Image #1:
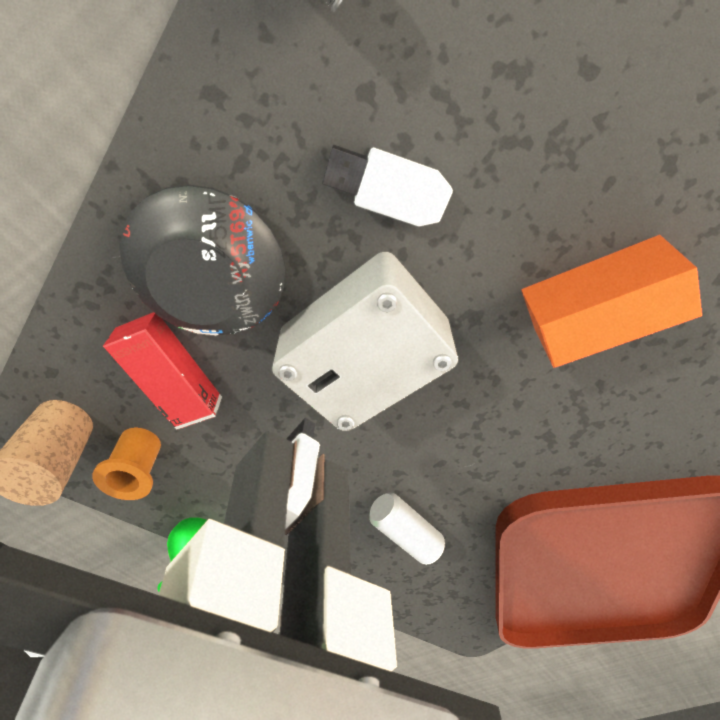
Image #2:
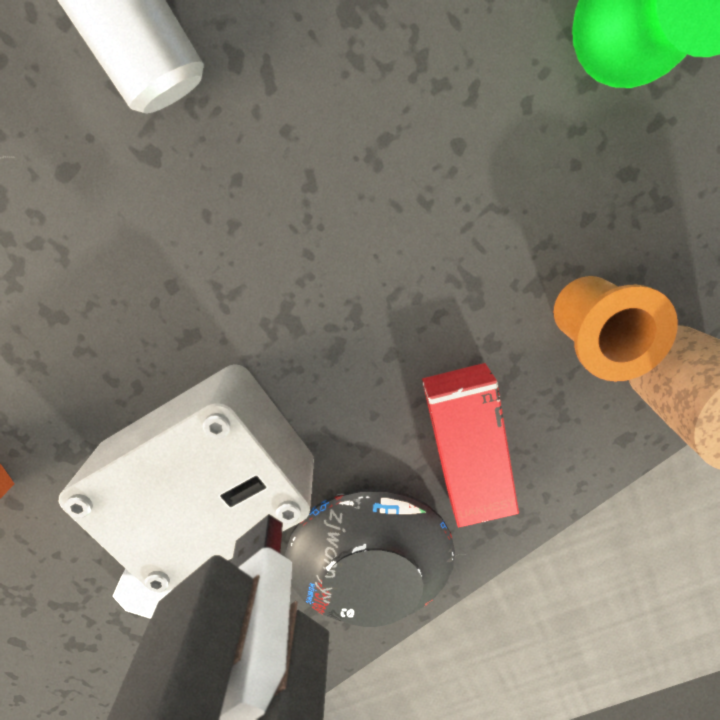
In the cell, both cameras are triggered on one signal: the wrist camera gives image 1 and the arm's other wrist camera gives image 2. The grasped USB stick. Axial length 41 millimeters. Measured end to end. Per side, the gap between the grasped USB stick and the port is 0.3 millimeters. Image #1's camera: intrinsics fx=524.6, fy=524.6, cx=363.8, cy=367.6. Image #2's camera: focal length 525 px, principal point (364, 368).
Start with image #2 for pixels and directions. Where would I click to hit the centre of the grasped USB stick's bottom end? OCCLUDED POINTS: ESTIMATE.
(259, 531)
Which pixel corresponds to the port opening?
(243, 491)
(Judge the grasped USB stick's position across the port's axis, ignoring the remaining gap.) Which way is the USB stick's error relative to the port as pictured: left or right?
Right
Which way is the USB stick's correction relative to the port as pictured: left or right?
Left
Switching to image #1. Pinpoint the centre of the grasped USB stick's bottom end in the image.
(301, 431)
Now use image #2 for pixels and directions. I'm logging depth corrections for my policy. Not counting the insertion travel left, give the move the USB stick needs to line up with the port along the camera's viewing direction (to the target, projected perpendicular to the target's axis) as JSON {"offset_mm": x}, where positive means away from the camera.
{"offset_mm": 6}
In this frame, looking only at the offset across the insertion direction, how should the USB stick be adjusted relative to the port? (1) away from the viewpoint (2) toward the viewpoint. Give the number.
1
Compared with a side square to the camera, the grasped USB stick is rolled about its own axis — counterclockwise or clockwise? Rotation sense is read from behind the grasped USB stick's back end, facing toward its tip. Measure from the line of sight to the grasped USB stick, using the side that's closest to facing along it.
clockwise
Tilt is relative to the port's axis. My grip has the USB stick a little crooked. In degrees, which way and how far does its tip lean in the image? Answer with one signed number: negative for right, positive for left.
2.9°
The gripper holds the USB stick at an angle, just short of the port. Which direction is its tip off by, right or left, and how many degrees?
Left, 2.9 degrees
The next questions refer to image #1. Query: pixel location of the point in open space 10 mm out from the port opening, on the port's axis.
(322, 398)
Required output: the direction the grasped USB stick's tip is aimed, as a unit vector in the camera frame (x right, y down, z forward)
[0.03, -0.52, 0.86]
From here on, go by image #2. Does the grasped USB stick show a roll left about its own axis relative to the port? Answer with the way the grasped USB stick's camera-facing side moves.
yes
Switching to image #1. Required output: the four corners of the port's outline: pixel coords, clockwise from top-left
(306, 385), (331, 368), (340, 377), (315, 393)
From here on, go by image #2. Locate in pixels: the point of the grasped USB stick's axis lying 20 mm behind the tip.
(248, 607)
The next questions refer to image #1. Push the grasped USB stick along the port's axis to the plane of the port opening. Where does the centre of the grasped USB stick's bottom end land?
(306, 392)
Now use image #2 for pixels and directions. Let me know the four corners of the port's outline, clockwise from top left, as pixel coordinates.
(218, 495), (256, 474), (267, 487), (230, 508)
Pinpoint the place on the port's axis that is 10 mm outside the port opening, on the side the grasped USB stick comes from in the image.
(236, 515)
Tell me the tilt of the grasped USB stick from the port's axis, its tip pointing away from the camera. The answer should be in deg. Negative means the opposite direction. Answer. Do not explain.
-5.7
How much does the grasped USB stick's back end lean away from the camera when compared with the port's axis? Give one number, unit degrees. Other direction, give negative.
5.7
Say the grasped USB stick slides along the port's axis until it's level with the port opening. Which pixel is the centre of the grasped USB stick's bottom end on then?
(270, 478)
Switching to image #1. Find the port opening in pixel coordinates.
(323, 381)
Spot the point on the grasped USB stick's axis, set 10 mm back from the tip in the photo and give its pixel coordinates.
(296, 449)
